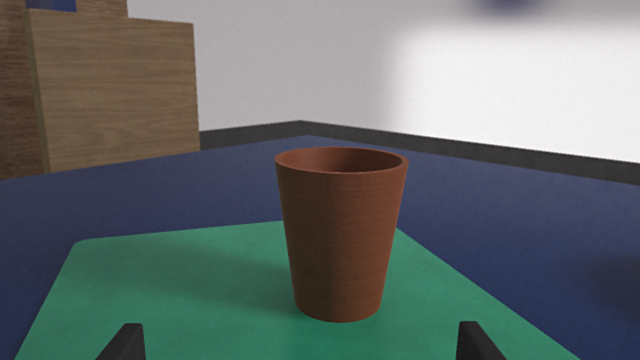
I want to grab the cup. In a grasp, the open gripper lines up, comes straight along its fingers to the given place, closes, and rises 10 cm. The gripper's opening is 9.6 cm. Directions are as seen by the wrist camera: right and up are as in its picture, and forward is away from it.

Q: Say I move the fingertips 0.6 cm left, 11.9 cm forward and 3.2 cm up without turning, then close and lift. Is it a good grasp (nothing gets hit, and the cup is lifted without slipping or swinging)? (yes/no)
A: no

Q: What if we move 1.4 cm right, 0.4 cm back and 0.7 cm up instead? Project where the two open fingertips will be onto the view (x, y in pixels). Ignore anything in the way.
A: (185, 334) and (505, 332)

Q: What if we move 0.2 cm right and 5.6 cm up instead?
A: (151, 170) and (462, 172)

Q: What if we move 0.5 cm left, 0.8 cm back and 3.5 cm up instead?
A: (118, 242) and (448, 242)
